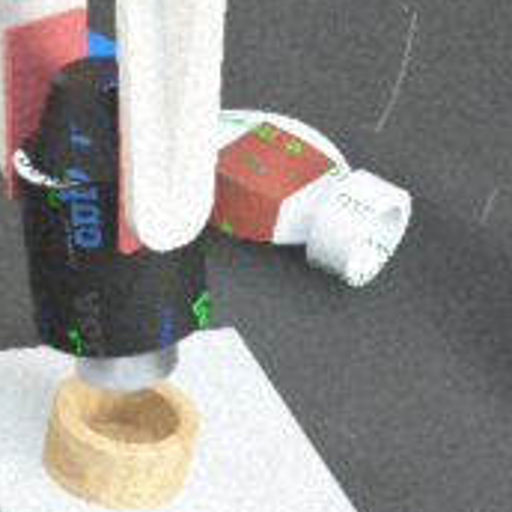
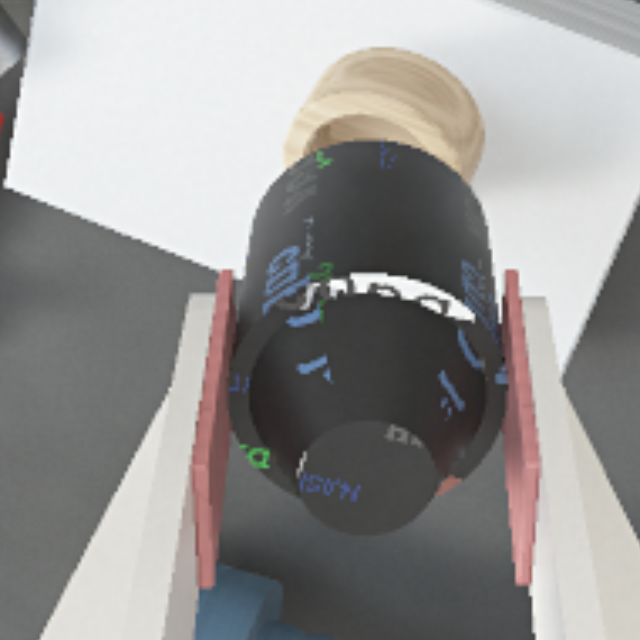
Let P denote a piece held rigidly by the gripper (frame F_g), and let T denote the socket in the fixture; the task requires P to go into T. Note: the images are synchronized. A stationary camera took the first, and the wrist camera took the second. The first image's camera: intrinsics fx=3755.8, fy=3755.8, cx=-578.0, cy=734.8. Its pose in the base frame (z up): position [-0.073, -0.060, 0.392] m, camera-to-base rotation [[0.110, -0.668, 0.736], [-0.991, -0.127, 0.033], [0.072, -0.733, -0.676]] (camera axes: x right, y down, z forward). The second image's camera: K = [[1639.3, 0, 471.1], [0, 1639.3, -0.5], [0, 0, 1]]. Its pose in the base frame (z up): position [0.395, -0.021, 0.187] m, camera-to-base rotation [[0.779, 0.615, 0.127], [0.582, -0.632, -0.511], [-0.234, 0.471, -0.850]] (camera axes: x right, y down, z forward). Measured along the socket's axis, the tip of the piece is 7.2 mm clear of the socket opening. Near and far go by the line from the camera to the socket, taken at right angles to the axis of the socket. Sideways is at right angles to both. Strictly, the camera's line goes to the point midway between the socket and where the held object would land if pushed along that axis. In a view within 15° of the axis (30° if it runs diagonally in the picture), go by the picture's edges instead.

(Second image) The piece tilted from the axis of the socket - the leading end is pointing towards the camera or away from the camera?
away
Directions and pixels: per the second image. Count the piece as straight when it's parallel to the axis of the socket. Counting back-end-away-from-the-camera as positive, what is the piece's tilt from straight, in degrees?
-14.2 degrees
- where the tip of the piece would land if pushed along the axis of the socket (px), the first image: [118, 402]
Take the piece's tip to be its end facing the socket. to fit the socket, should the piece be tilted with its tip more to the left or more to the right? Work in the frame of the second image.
right
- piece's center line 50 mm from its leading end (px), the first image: [96, 84]
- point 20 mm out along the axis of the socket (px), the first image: [152, 310]
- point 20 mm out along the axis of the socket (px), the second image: [321, 272]
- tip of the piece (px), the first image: [127, 367]
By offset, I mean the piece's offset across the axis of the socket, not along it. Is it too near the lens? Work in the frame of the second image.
Yes
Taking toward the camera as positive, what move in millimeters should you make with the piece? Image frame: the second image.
-1 mm
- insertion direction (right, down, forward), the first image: [-0.07, 0.73, 0.68]
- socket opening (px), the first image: [127, 409]
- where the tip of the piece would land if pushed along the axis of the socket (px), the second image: [386, 176]
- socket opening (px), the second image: [371, 175]
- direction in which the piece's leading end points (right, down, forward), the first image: [0.19, 0.83, 0.53]
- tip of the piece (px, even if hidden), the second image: [370, 209]
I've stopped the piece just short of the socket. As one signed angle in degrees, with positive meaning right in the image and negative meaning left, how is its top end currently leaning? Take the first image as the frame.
-17.5°
